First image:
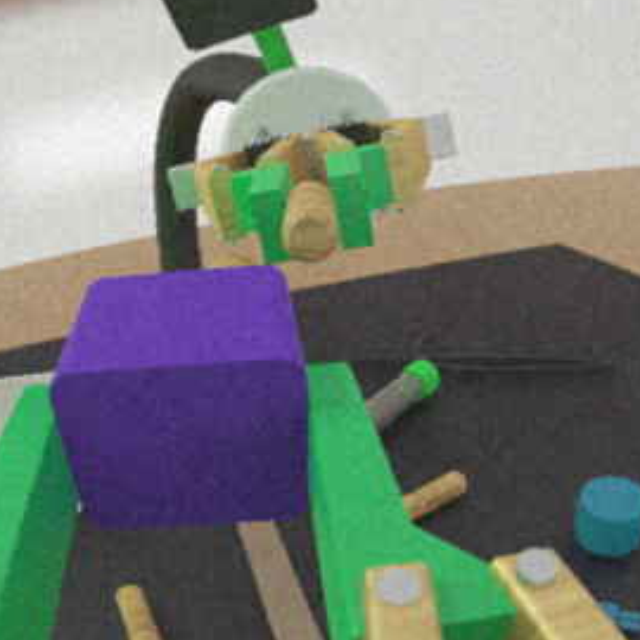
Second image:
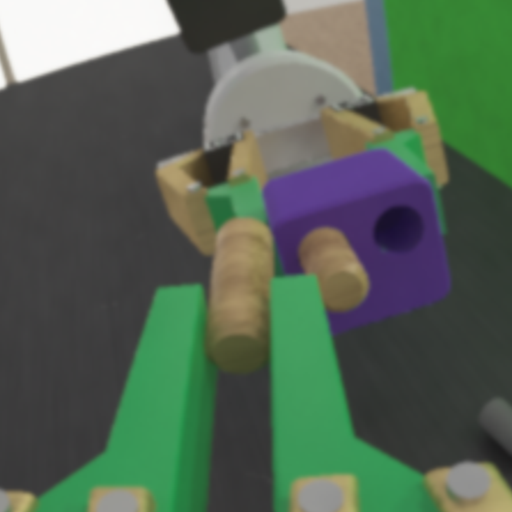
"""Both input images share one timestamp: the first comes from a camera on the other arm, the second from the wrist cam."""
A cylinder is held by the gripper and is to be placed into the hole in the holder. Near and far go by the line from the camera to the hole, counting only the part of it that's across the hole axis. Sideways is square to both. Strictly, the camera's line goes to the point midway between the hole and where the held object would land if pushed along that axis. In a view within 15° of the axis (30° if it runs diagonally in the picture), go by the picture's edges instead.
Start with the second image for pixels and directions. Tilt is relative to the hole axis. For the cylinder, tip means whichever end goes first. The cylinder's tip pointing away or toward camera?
toward
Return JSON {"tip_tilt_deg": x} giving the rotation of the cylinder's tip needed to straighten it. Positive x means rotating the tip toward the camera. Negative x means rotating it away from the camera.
{"tip_tilt_deg": -7}
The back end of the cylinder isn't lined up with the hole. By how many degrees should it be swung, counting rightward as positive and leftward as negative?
+9°
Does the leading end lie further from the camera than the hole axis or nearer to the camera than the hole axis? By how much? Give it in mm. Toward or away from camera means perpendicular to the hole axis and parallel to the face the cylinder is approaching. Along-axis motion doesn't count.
Nearer, 17.7 mm
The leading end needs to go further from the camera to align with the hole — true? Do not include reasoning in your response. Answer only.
Yes
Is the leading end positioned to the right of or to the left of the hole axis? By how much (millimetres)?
Left, 29.5 mm
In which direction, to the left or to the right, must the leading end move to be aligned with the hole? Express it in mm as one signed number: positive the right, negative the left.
29.5
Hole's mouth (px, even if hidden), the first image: (143, 324)
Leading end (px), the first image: (310, 237)
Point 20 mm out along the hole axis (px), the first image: (153, 278)
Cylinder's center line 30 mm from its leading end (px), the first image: (310, 206)
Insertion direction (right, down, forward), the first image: [0.02, 0.54, -0.84]
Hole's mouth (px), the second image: (398, 230)
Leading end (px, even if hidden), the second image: (244, 238)
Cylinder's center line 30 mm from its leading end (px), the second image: (239, 332)
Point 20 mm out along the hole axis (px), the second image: (428, 265)
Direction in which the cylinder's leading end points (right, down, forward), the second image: [-0.04, -0.55, 0.84]
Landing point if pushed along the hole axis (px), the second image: (242, 225)
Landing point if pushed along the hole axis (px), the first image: (315, 253)
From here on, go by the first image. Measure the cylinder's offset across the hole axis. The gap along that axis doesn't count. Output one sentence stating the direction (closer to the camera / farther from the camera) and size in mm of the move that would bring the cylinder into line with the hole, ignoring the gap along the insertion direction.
Move it 13.4 mm farther from the camera.
